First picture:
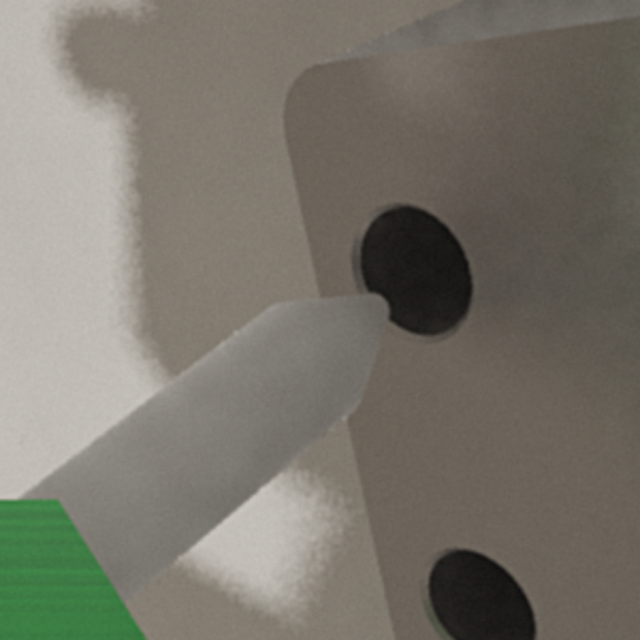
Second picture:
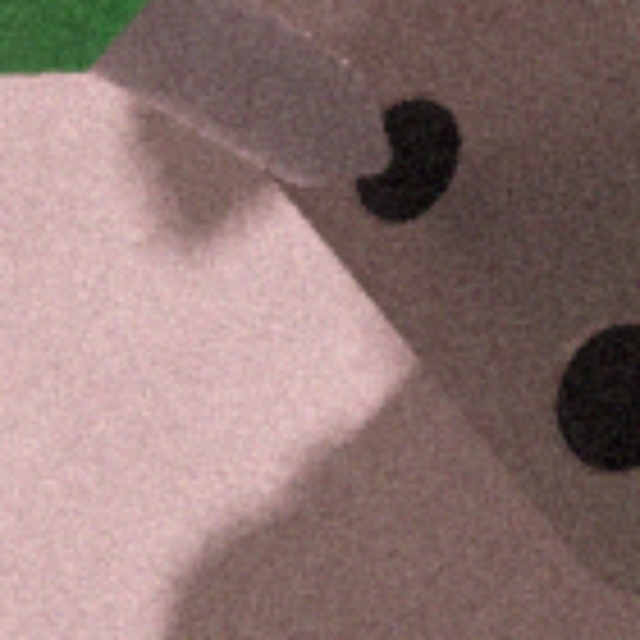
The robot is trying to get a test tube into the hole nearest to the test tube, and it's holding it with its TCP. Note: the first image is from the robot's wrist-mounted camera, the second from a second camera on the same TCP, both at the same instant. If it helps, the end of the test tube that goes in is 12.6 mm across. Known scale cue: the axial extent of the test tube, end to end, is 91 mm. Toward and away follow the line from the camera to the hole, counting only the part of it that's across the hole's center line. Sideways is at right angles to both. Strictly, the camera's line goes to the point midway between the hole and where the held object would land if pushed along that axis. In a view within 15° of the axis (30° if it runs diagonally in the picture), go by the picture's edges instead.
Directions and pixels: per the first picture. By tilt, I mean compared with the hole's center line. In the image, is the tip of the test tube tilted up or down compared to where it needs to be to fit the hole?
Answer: up
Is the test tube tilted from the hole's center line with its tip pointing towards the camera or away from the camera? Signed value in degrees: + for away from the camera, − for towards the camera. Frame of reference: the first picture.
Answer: 1
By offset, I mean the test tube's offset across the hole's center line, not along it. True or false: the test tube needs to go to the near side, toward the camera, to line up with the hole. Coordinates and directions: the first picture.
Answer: True
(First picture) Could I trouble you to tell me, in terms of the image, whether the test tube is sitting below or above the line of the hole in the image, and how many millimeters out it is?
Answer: Below, 1.2 mm
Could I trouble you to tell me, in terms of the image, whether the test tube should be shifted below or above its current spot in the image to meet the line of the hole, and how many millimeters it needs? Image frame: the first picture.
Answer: Above, 1.2 mm
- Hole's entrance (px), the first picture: (410, 274)
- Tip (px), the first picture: (375, 307)
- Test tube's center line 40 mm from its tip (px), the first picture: (109, 521)
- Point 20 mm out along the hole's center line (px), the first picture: (271, 350)
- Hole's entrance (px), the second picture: (402, 157)
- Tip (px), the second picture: (378, 158)
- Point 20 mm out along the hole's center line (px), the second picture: (275, 89)
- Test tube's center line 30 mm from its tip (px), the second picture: (200, 49)
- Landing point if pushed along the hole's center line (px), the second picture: (405, 173)
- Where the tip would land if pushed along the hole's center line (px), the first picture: (406, 290)
